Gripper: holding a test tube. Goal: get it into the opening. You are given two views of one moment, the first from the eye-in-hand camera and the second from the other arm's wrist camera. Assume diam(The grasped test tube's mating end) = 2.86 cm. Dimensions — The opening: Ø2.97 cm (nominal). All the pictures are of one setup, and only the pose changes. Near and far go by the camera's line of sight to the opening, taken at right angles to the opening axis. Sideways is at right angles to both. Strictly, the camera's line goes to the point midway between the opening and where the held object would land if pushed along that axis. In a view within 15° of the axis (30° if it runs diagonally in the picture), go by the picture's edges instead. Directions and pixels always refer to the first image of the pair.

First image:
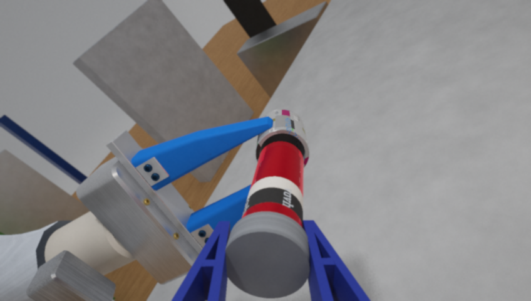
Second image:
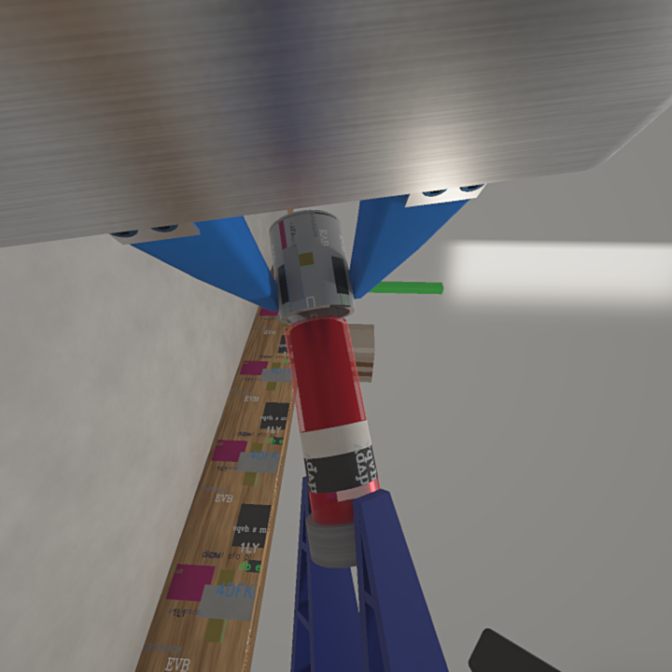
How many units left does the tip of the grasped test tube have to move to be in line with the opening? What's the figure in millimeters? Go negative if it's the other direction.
-0.9
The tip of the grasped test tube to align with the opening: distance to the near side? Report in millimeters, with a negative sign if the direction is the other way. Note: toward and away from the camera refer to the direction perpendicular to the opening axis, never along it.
+2.6
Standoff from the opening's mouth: 4.3 mm

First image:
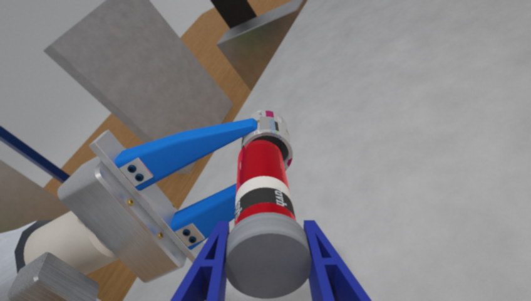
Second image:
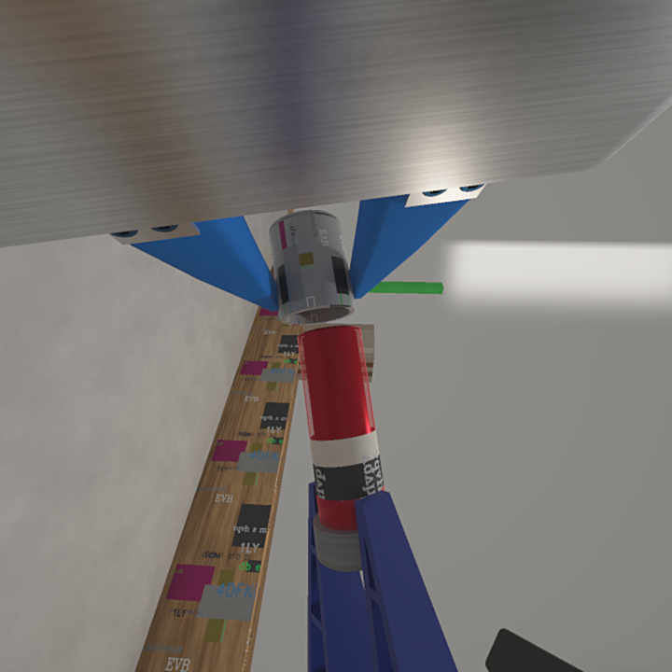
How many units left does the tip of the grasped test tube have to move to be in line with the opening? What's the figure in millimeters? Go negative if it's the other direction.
-4.3
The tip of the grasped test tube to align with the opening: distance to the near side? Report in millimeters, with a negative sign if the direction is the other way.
-1.7
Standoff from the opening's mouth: 8.1 mm

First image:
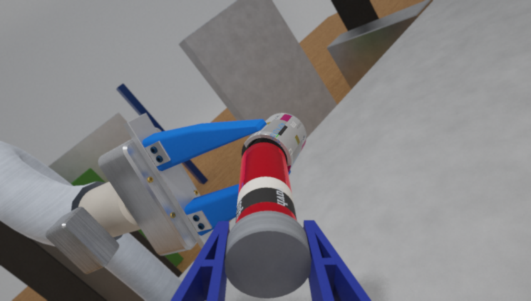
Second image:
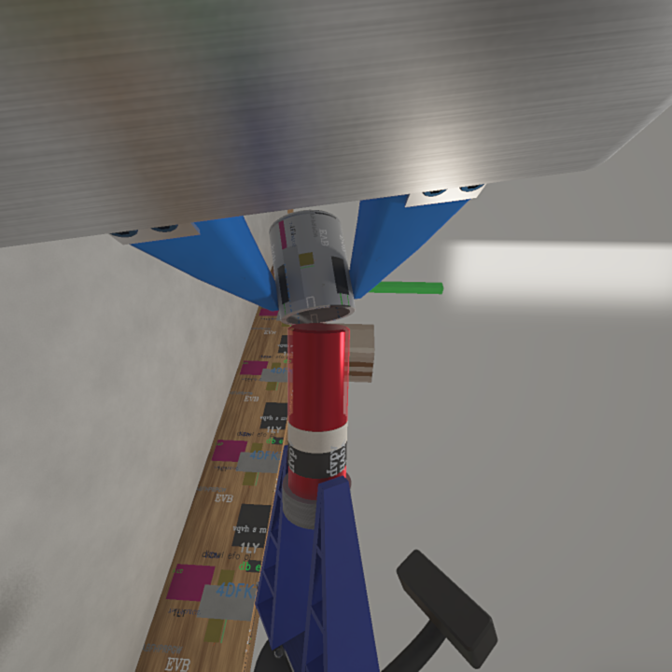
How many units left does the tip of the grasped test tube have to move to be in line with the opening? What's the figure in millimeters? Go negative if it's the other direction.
+0.4
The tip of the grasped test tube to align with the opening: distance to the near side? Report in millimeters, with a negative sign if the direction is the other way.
+0.1
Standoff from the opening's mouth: 4.7 mm

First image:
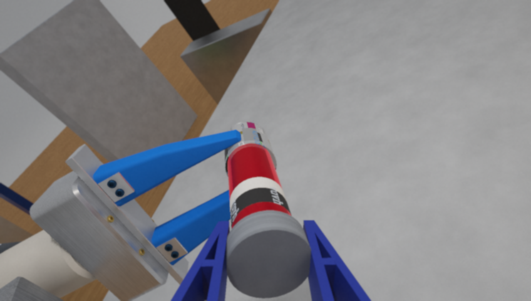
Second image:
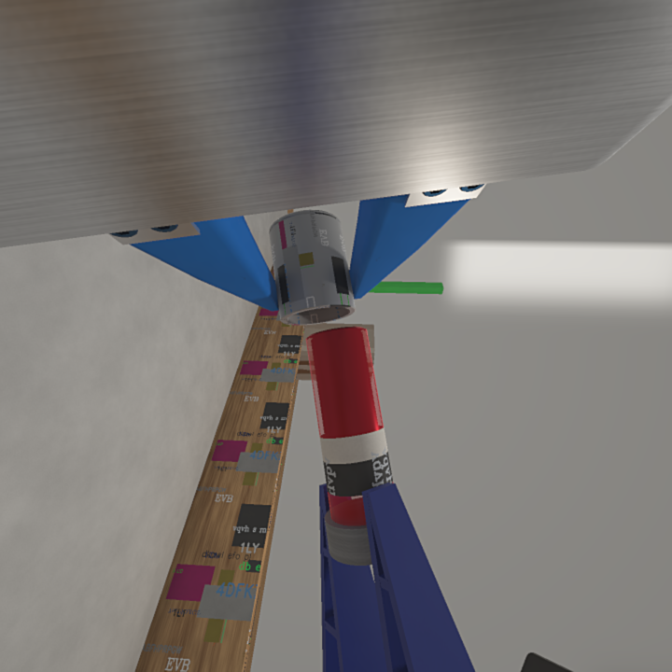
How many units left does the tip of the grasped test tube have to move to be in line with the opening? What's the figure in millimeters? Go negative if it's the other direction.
-0.5
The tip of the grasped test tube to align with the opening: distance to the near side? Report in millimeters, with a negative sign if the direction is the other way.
-7.1
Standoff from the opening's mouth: 8.6 mm

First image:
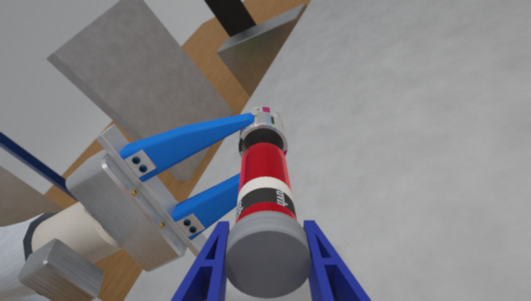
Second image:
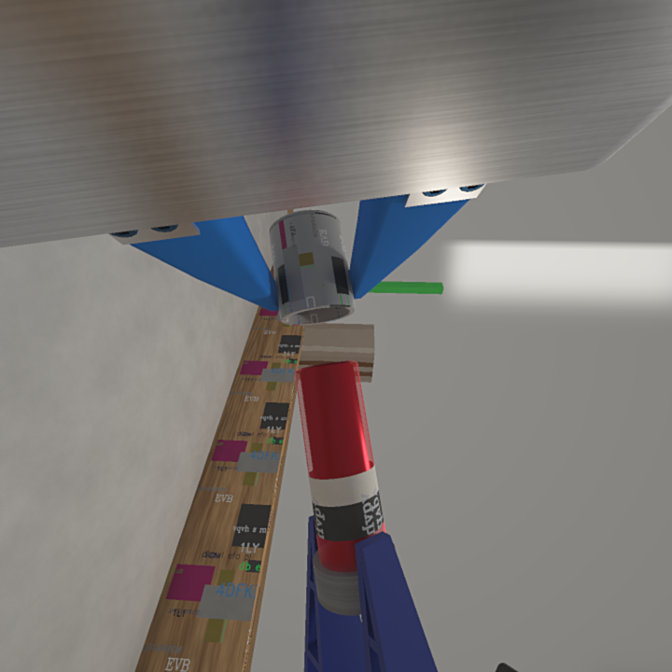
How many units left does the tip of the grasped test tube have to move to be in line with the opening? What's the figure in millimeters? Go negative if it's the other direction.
0.0
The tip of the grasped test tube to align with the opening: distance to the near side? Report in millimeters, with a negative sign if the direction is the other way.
0.0
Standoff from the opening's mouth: 22.9 mm

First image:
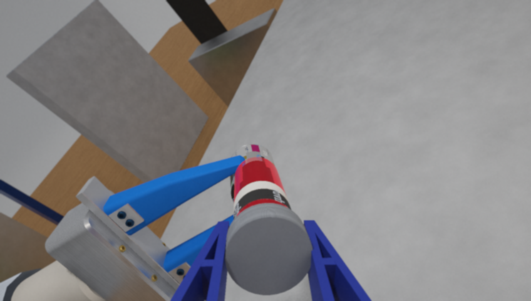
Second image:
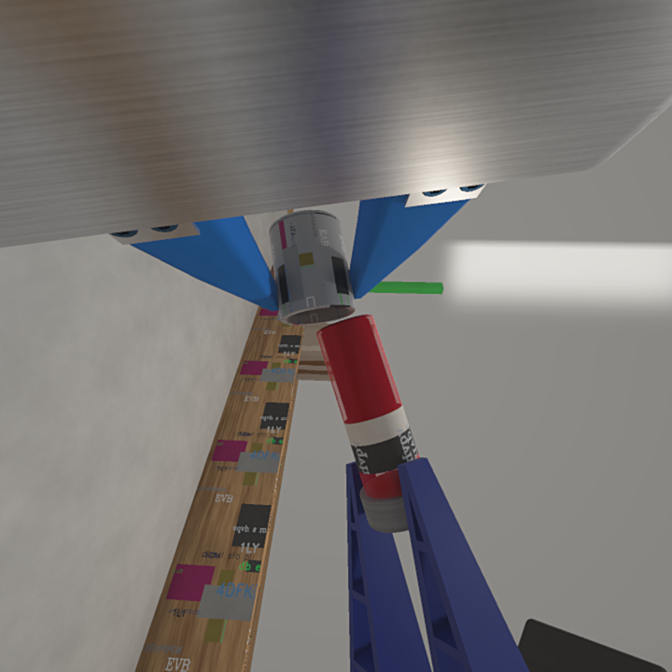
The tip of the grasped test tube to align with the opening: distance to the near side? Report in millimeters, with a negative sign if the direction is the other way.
-13.3
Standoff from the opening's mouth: 3.6 mm
